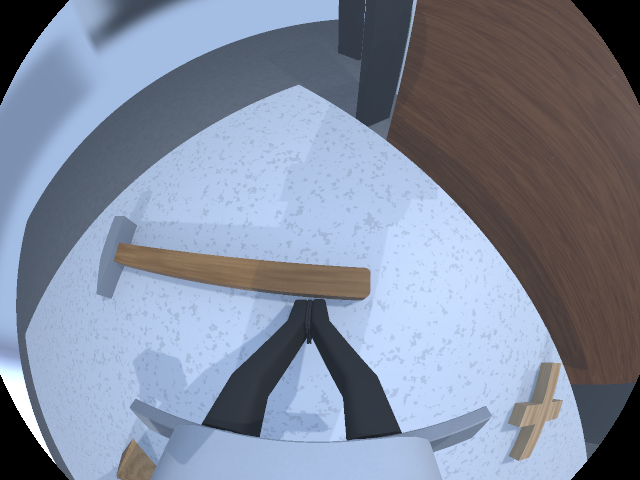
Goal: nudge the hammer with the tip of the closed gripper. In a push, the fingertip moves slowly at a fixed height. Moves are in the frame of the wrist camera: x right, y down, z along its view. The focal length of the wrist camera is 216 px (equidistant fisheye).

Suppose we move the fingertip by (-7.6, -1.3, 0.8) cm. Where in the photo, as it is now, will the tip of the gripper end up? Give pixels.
(210, 284)

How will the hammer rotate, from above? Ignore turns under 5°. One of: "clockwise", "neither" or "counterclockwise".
neither
